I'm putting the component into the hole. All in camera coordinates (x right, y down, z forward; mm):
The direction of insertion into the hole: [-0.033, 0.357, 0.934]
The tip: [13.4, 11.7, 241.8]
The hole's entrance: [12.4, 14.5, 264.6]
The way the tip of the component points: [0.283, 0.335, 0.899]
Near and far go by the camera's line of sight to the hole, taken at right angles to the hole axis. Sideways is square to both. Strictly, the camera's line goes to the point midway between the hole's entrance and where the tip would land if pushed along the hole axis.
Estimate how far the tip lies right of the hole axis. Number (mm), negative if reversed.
1.7

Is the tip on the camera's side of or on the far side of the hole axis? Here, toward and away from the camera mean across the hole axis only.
camera's side

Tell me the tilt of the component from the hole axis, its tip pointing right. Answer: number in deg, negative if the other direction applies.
18

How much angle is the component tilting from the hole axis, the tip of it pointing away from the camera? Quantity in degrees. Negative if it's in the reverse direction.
5
